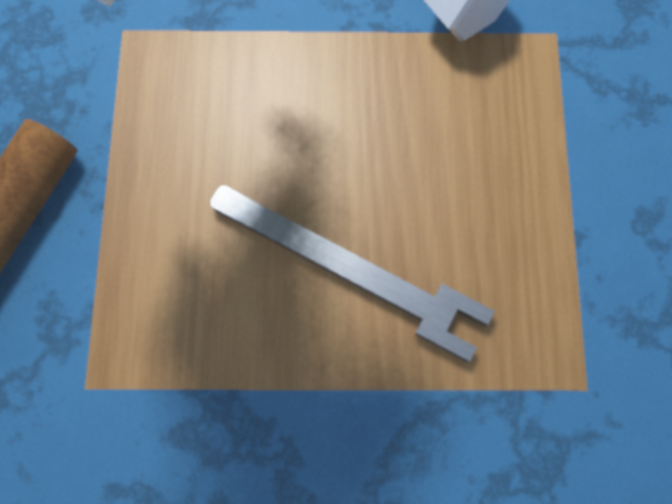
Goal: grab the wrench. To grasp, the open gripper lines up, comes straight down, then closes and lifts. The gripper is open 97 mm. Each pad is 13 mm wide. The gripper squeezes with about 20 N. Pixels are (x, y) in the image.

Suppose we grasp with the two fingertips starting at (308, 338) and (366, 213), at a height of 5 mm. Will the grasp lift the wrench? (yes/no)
yes
